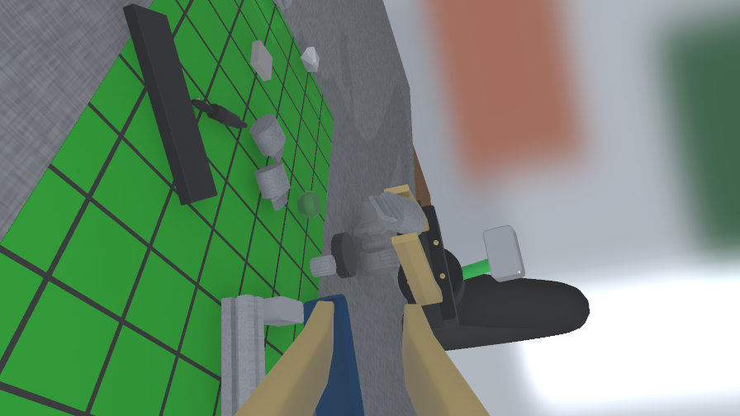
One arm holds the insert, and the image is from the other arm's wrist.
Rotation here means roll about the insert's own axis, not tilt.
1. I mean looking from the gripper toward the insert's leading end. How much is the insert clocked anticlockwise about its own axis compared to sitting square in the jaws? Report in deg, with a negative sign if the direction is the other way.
-26

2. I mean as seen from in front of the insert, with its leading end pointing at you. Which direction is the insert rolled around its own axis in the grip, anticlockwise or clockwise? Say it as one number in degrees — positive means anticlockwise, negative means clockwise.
+26

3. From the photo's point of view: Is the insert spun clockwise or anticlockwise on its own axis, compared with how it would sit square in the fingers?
Anticlockwise

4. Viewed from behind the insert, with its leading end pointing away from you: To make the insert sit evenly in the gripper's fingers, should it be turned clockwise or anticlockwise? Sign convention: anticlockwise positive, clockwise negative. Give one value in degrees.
+26
